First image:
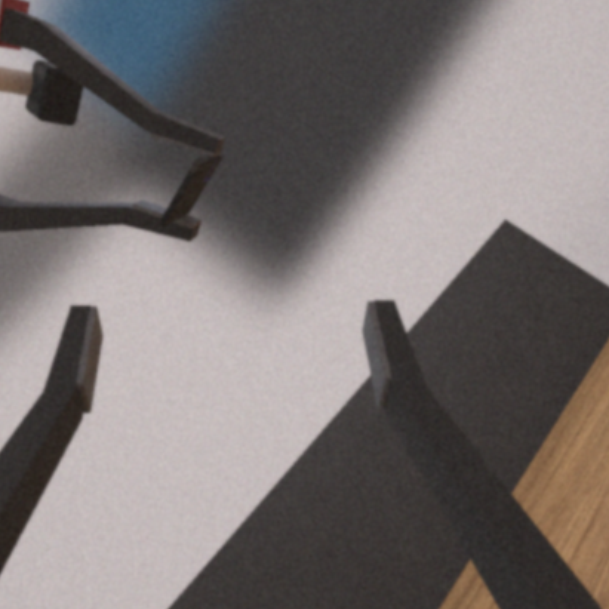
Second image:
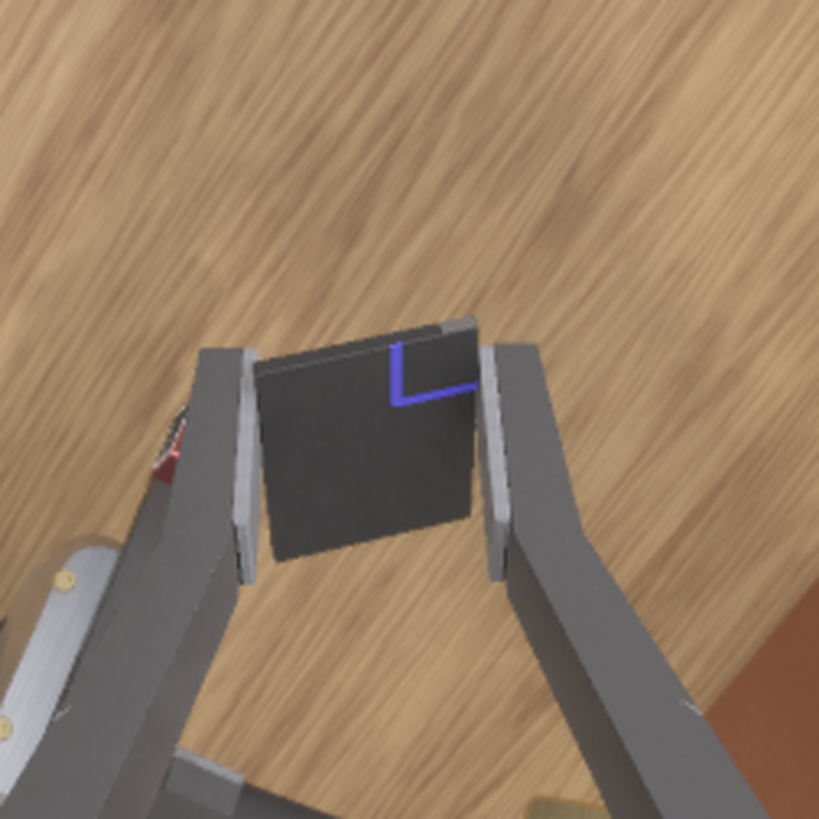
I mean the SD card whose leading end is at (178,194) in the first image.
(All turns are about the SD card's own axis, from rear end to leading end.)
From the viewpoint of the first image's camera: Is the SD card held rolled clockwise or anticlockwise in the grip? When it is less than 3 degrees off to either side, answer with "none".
Clockwise
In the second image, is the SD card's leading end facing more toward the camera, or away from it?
Away
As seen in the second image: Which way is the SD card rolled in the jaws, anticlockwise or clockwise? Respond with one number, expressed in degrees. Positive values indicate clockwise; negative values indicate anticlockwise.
-15
